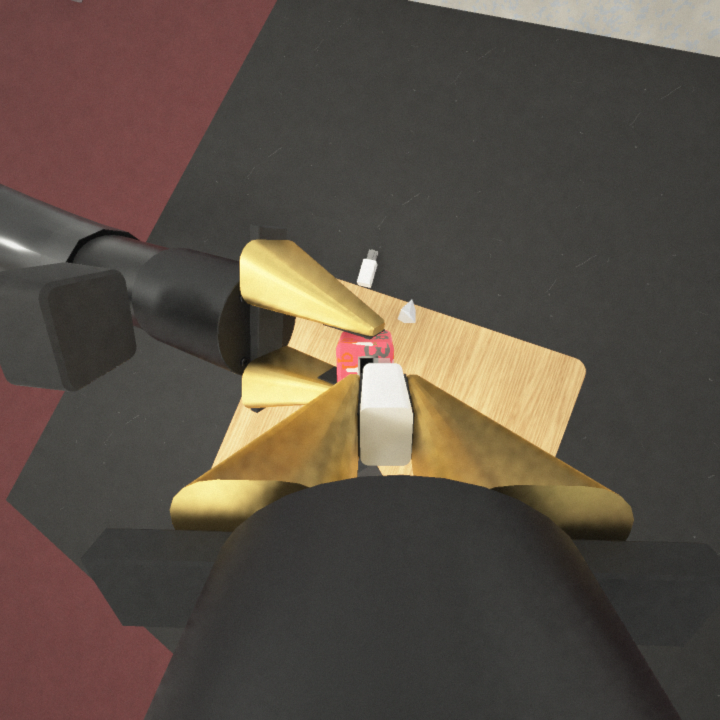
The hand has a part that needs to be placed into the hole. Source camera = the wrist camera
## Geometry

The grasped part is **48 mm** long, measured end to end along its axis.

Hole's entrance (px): [368, 371]
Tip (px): [381, 371]
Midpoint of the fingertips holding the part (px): [382, 393]
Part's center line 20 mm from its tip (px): [382, 391]
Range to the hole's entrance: 13.0 cm
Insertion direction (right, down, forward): [0.04, -0.33, 0.94]
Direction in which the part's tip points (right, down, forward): [0.04, -0.33, 0.94]
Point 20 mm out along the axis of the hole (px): [367, 392]
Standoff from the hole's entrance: 1.1 mm
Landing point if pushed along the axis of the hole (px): [381, 370]
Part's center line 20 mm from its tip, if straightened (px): [382, 391]
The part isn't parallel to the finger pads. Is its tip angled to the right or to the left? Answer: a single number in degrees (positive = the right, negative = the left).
0
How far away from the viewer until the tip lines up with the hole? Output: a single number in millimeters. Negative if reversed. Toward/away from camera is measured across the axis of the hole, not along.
0.6
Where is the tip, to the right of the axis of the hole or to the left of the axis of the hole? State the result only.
Right
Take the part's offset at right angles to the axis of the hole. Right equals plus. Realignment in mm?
-5.4 mm
